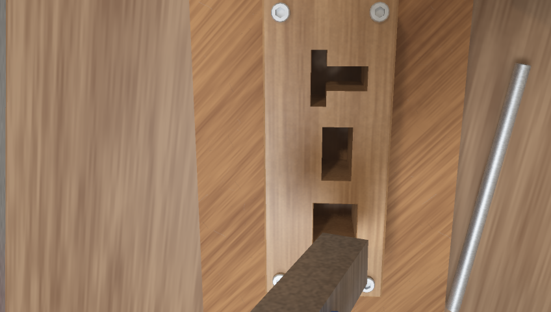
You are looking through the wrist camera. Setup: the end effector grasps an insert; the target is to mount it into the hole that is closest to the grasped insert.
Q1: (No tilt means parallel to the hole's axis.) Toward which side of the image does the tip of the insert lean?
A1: Right
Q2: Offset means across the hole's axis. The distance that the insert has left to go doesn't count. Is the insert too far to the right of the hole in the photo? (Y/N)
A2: Y
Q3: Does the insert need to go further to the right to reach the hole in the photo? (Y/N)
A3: N
